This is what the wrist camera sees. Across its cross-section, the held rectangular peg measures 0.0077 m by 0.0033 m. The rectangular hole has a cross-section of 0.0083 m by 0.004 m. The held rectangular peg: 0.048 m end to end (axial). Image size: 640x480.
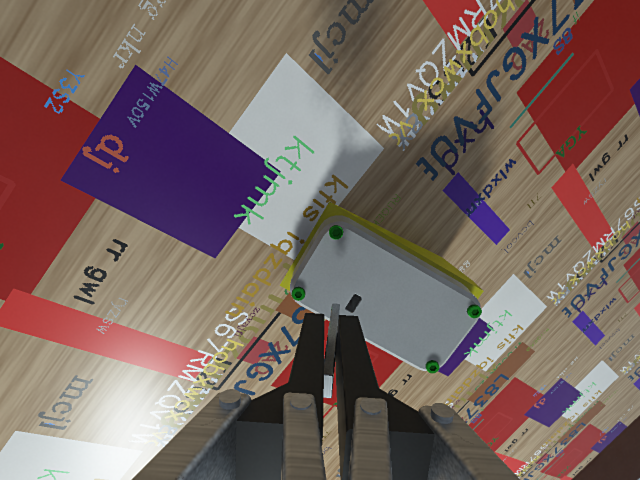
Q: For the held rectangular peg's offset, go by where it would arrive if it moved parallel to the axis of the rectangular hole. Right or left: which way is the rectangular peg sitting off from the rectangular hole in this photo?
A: left

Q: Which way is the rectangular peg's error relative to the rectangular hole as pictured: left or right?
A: Left

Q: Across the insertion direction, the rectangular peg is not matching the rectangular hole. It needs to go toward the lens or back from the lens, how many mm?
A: Back from the lens, 2.3 mm.

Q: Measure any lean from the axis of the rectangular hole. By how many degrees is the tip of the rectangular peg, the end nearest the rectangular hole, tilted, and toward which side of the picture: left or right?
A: 4.3° to the right

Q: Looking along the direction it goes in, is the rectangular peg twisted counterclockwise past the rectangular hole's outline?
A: Yes.

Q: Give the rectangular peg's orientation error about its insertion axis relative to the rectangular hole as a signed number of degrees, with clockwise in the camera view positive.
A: -26.8°

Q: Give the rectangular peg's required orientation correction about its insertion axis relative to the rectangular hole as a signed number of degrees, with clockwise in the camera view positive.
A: 26.8°
